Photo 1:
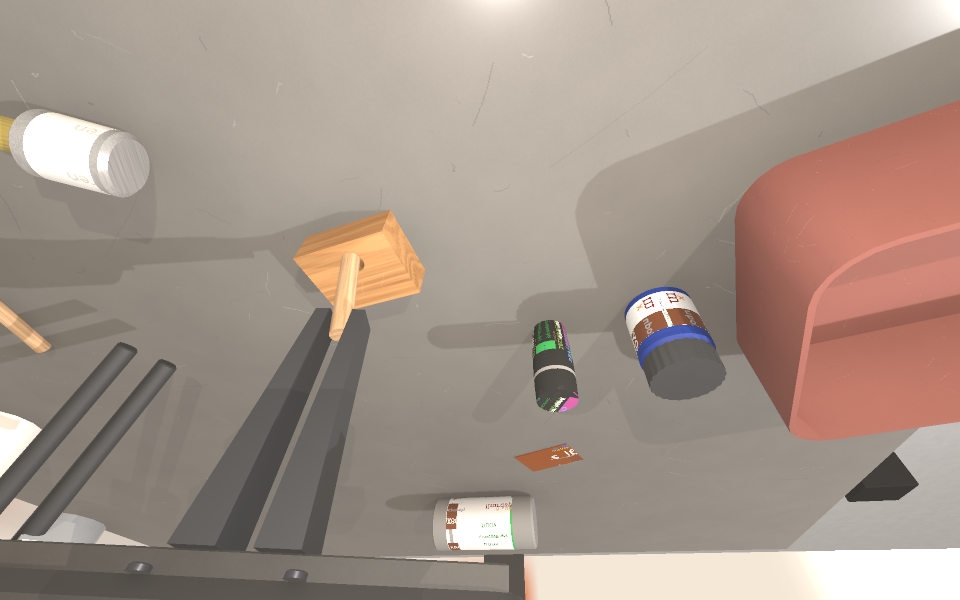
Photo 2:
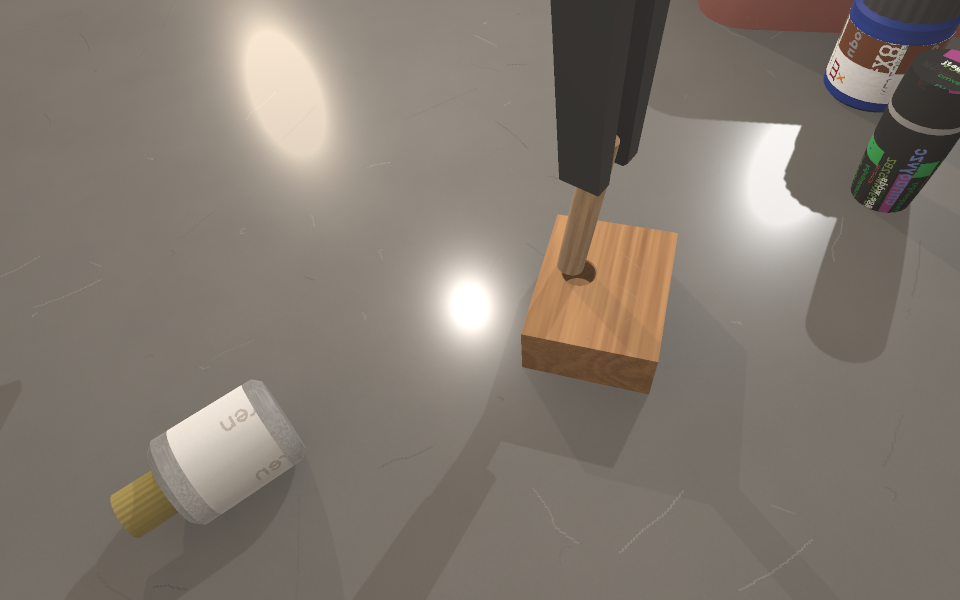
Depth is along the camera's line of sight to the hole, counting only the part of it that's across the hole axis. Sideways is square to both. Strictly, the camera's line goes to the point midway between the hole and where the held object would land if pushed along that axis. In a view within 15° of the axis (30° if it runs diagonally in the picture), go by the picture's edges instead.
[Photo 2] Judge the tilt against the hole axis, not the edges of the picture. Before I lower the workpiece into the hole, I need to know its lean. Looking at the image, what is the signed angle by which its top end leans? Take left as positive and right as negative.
-8.2°

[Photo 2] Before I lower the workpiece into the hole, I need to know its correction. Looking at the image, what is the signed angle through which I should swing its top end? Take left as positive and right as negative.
8.2°

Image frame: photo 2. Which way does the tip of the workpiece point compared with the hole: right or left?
Left

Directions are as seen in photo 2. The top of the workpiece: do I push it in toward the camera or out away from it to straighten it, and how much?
In toward the camera, 6.7 degrees

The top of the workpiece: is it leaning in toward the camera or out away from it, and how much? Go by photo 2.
Out away from the camera, 6.7 degrees

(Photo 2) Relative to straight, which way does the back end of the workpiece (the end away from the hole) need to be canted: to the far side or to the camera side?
Camera side

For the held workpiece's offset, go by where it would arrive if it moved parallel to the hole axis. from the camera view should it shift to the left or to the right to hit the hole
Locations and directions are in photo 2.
to the right

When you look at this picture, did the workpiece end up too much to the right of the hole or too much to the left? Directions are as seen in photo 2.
left

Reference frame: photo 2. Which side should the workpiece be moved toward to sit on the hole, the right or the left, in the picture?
right

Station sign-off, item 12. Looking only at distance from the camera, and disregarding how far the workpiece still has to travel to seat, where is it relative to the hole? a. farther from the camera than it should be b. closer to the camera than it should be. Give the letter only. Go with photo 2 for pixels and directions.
a

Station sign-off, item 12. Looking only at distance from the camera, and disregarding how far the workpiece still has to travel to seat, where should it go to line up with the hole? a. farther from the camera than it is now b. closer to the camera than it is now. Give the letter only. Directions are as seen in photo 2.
b

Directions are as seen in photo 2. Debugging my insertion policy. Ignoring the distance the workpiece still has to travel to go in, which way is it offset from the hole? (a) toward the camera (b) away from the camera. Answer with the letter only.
b
